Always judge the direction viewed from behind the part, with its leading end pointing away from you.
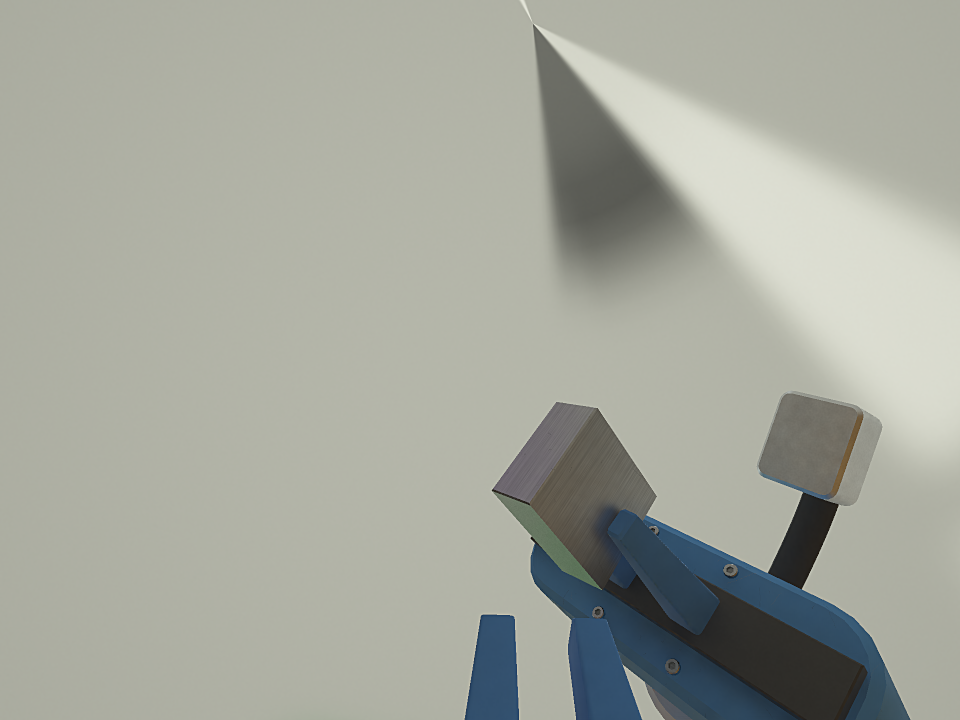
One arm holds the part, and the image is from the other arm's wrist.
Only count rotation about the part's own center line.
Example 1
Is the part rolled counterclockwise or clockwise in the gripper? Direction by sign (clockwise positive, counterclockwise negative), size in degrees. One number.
6
